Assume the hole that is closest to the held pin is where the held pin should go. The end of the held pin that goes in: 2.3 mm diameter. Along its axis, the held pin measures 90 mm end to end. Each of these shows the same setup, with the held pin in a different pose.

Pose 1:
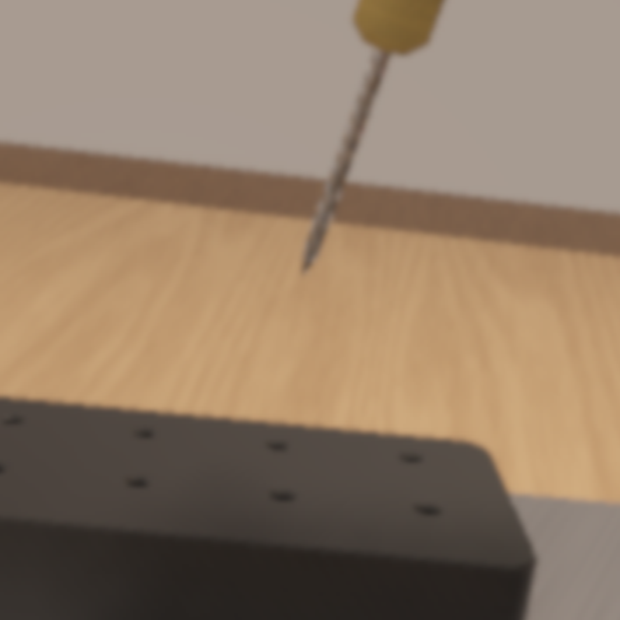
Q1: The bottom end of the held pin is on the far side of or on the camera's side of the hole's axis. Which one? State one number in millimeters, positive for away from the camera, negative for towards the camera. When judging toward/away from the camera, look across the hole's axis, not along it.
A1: -2.4
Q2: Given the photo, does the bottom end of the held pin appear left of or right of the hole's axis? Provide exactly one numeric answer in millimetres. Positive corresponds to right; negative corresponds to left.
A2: 0.6
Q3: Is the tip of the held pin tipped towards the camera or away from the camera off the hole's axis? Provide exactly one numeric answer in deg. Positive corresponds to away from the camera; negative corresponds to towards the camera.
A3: 7
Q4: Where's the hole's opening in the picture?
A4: (278,445)
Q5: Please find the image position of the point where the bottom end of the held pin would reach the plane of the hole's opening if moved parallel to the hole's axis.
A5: (281,451)
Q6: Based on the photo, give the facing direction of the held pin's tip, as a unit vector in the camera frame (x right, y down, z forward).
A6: [-0.27, 0.85, 0.45]

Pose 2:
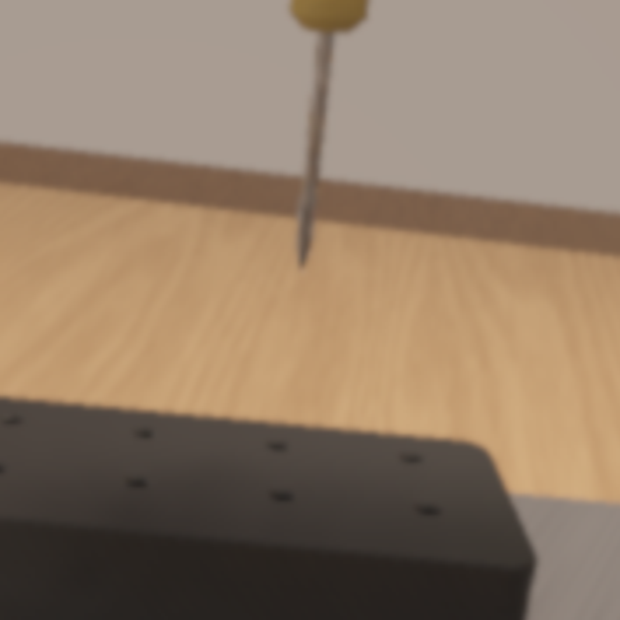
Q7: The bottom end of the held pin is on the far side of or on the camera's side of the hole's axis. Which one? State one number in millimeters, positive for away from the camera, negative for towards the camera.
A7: 1.3
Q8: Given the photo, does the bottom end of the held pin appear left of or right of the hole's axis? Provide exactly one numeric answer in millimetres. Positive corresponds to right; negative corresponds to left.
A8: 0.3
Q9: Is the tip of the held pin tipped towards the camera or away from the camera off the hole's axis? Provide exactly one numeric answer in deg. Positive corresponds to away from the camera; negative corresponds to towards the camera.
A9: 0
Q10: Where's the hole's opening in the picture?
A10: (278,445)
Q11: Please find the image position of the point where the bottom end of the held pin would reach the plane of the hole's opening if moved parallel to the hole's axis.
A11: (280,442)
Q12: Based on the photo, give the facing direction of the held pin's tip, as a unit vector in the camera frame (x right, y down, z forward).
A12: [-0.07, 0.94, 0.34]

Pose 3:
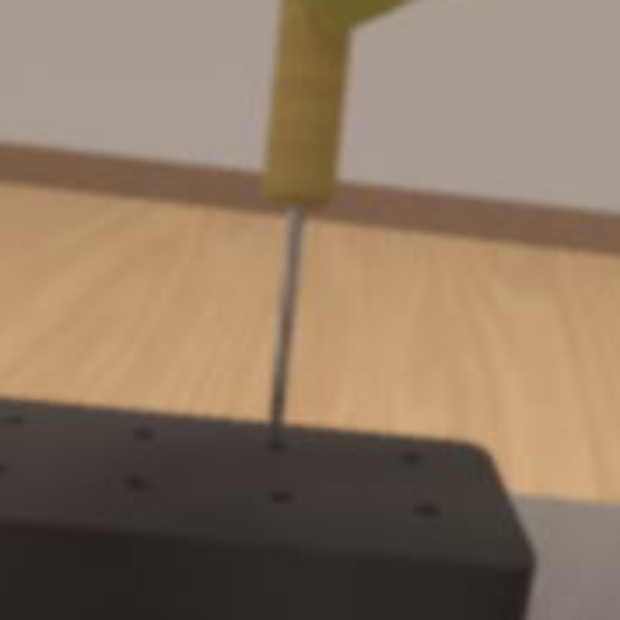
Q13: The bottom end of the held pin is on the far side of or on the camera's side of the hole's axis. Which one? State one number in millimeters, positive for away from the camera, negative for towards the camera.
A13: -1.1
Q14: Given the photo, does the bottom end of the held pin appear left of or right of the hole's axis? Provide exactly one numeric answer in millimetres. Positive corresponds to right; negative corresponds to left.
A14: -0.6
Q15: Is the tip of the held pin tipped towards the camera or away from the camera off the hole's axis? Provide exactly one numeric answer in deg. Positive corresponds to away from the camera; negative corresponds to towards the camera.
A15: -10
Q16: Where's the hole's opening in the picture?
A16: (278,445)
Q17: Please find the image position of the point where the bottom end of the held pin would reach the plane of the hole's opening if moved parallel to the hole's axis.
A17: (273,447)
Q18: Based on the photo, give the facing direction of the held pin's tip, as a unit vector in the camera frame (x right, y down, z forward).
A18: [-0.08, 0.98, 0.16]

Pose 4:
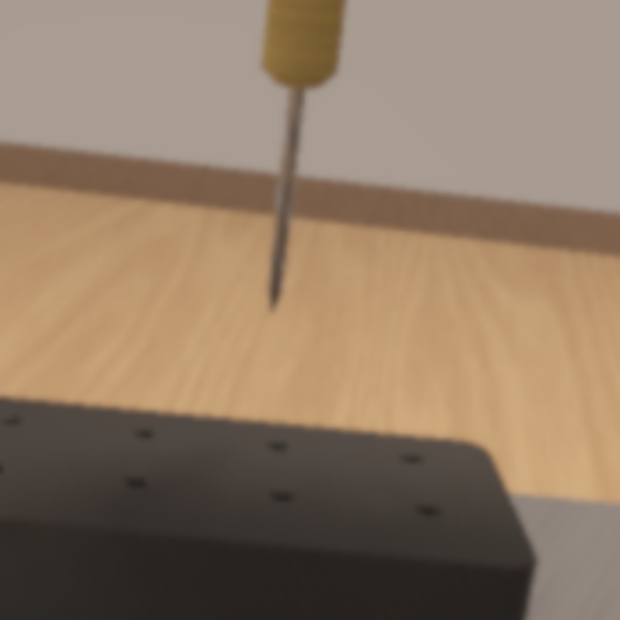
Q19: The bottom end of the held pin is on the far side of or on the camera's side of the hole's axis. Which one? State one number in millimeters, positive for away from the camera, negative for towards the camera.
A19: 4.2
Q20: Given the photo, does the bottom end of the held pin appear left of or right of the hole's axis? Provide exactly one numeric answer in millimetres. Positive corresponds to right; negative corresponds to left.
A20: -2.9
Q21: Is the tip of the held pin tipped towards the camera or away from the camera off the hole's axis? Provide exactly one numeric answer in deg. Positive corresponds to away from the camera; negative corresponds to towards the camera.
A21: 4
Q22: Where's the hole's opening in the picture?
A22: (278,445)
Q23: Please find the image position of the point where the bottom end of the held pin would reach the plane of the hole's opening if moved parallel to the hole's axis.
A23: (258,433)
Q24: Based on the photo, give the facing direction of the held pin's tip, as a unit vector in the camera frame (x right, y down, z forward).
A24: [-0.07, 0.91, 0.40]

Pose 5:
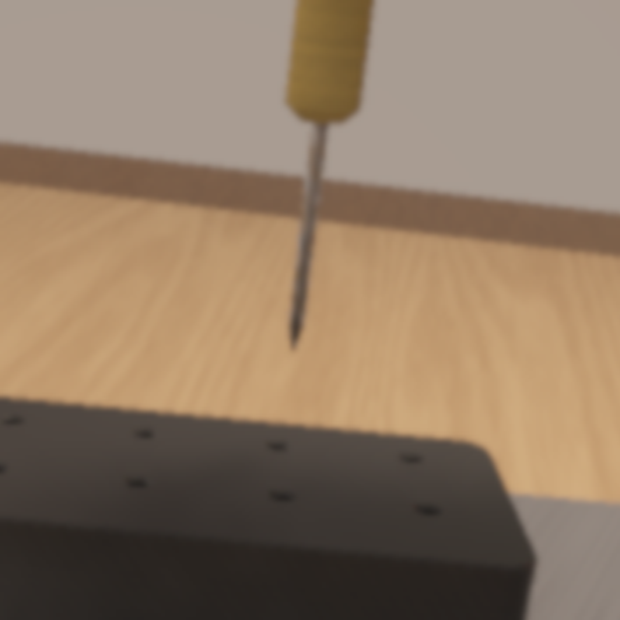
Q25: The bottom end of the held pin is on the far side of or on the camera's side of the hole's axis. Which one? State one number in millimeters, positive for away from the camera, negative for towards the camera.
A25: 1.9
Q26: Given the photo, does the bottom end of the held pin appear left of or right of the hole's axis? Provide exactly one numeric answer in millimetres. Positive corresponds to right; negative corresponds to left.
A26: 0.5
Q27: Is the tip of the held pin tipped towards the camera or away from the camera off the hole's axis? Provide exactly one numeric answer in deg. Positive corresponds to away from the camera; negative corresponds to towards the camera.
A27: 0
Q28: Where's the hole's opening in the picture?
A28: (278,445)
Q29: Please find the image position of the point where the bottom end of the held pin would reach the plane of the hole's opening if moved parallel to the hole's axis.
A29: (282,441)
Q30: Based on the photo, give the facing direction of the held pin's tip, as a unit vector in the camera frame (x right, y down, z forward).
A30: [-0.08, 0.94, 0.34]

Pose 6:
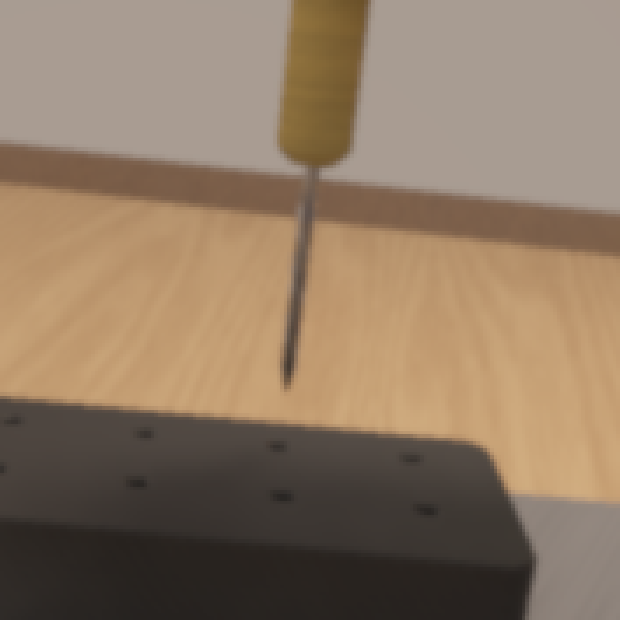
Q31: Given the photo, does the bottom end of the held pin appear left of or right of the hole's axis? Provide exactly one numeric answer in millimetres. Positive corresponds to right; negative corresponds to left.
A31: 0.2
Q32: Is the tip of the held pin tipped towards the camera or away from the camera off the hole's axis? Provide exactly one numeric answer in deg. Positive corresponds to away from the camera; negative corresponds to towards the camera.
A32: 0
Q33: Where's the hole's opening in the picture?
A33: (278,445)
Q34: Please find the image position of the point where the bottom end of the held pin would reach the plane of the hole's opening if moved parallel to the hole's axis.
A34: (279,445)
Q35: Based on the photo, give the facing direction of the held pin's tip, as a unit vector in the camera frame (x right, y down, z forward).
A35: [-0.08, 0.94, 0.33]

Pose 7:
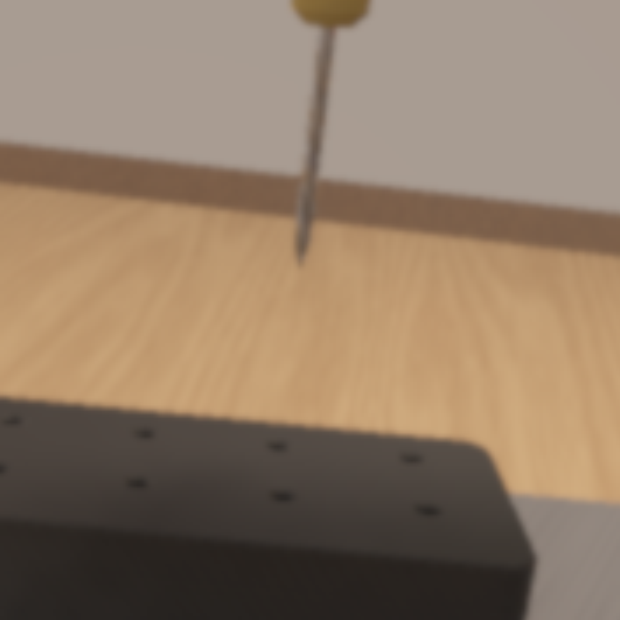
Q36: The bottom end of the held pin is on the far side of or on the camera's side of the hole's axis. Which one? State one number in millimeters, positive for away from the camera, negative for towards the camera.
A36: 0.0
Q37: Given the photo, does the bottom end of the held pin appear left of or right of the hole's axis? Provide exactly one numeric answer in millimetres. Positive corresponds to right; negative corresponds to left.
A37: 0.0
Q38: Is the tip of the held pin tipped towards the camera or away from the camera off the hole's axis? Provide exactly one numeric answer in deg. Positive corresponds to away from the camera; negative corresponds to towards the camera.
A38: 0
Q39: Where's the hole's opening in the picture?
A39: (278,445)
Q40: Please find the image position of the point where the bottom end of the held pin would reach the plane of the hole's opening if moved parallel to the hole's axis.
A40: (278,445)
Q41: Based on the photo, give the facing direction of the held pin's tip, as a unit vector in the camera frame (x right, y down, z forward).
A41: [-0.08, 0.94, 0.34]

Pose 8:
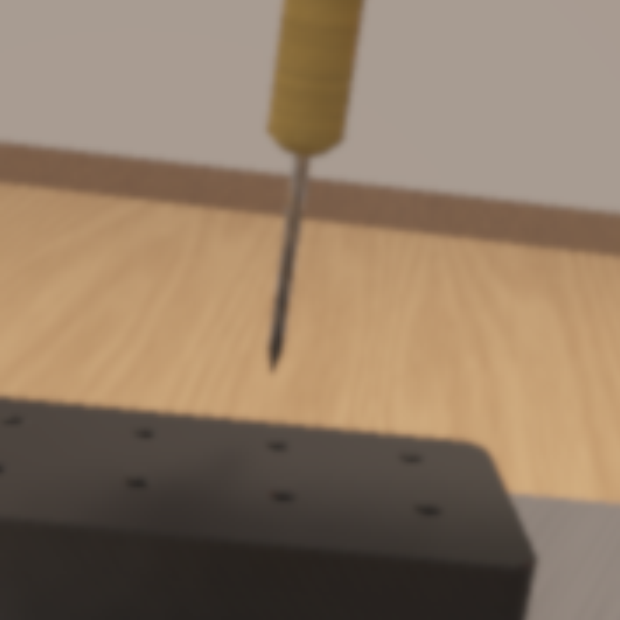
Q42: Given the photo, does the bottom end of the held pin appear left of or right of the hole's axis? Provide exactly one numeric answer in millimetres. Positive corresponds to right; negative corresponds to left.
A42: -2.0
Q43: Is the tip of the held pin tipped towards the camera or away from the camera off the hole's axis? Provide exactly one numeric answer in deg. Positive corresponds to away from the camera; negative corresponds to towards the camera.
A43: 6
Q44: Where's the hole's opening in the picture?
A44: (278,445)
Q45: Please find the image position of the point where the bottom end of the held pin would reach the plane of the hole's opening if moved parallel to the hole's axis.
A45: (263,444)
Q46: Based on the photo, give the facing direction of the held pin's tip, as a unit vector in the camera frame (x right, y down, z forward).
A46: [-0.09, 0.89, 0.44]
